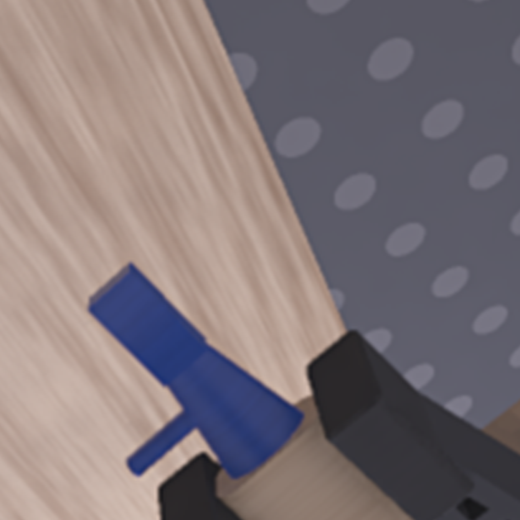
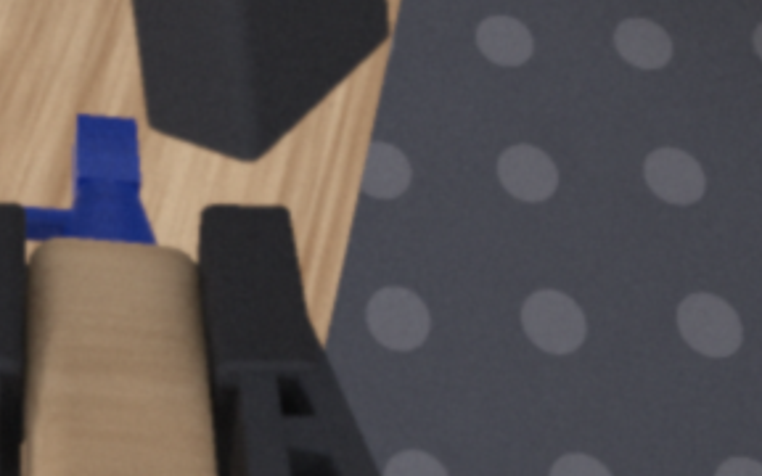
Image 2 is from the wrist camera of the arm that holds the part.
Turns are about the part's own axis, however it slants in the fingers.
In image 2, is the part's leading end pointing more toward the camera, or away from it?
Away
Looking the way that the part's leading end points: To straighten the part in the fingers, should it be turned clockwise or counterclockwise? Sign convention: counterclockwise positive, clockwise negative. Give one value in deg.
+4.9
